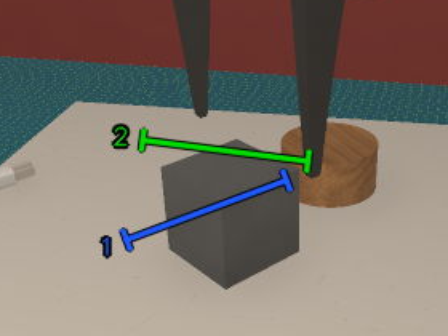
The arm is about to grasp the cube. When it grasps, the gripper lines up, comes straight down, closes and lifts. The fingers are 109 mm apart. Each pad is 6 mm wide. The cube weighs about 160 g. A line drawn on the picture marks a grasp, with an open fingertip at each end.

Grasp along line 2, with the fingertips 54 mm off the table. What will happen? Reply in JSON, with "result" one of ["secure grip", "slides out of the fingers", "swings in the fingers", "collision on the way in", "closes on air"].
{"result": "slides out of the fingers"}
